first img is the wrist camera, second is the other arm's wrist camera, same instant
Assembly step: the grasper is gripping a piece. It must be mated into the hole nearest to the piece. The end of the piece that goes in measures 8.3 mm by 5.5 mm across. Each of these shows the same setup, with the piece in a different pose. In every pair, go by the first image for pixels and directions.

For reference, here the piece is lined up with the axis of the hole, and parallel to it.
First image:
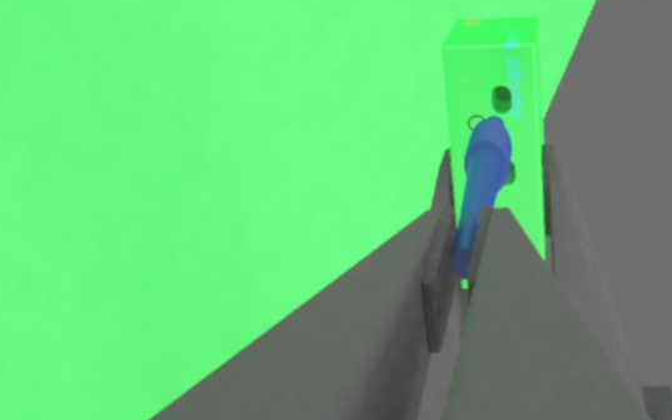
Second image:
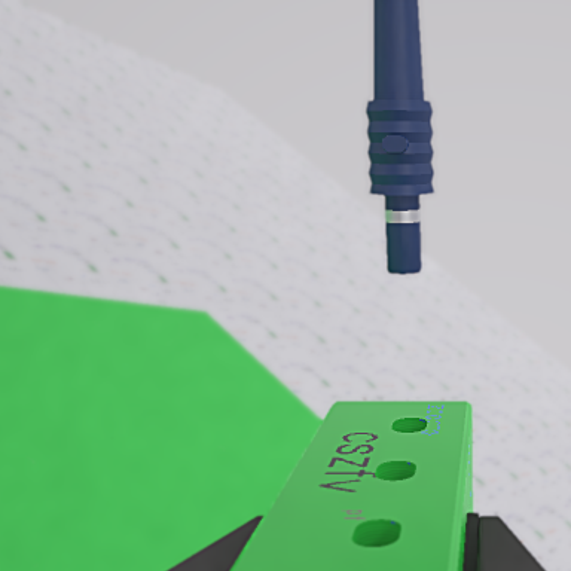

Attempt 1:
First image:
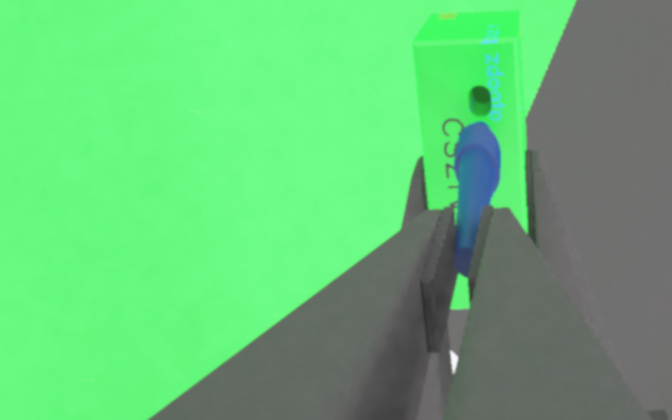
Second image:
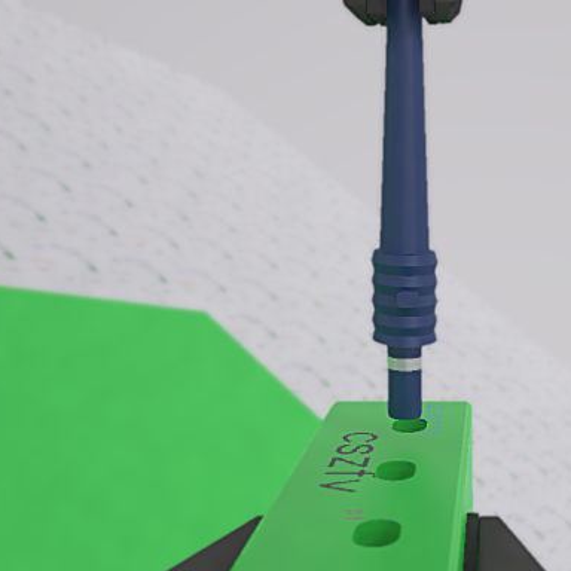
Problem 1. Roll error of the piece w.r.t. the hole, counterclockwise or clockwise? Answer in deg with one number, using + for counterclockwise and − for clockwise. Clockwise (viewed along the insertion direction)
8
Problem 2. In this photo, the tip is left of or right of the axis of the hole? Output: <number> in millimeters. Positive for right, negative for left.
2.1
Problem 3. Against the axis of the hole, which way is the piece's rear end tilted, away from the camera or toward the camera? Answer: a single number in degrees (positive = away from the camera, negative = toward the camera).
-2
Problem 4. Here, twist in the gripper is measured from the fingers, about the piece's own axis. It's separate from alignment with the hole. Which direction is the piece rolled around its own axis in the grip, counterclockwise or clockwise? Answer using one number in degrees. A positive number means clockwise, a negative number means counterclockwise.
-9
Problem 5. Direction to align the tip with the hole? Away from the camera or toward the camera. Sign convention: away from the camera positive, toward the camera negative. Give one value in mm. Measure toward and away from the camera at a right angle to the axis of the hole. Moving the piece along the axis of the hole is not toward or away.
-7.7
